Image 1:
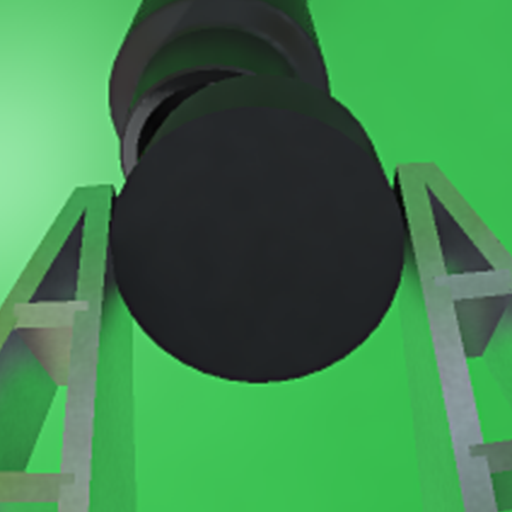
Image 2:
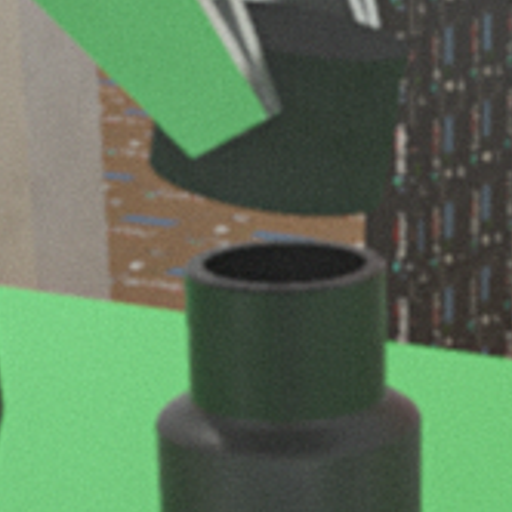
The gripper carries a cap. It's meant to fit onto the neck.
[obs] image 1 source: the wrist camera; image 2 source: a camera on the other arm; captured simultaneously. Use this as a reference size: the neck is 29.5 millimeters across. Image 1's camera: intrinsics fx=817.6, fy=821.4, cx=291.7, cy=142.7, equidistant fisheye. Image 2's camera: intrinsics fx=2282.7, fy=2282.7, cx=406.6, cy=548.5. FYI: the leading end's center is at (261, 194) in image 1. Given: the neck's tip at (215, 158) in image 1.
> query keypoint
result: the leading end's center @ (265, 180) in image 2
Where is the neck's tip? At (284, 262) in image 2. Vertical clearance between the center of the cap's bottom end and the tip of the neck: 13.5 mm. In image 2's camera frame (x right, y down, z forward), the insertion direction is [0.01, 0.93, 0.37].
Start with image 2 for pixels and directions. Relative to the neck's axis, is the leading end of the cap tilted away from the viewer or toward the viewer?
away
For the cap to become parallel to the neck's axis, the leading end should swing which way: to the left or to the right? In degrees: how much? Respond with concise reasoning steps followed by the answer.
Leading end at (265, 180)
20 mm back along its center line: (287, 40)
If it were straight, that would be at (261, 37)
The difference has a component of 26.5 px to the right
At about 7.29 px/mm, that's 26.5 / 7.29 = 3.6 mm
Its tail end leans asin(3.6 / 20) = 10° that way, so its leading end points to the left
=> 10 degrees right
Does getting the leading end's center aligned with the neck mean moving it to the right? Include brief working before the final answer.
Leading end at (265, 180), neck at (284, 262)
Gap along the axis ≈ 13.5 mm
Pushed straight on, it lands at (268, 274)
Its miss has a component of 17.0 px to the left
Scale that way ≈ 6.94 px/mm
Offset = 17.0 / 6.94 = 2.4 mm
=> yes
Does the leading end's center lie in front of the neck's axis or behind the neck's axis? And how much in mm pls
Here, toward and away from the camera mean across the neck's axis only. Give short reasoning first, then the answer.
Image 2: leading end at (265, 180), neck at (284, 262)
Image 1: leading end at (261, 194), neck at (215, 158)
Let g be the gap along the axis, d the offset away from image 2's camera, and s the offset to the right in image 2
s ≈ -2.5 mm
In image 2 it looks 11.5 mm out along the axis: 0.97 g + 0.26 d = 11.5
In image 1 it looks 6.7 mm across the axis (right is positive): -0.84 d - 0.54 s = 6.7
Solving: g = 13.6 mm, d = -6.4 mm
=> 6.4 mm in front
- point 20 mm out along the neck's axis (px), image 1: (210, 224)
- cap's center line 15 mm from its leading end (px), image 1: (258, 232)
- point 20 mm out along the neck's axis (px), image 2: (281, 125)
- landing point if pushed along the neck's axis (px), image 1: (259, 152)
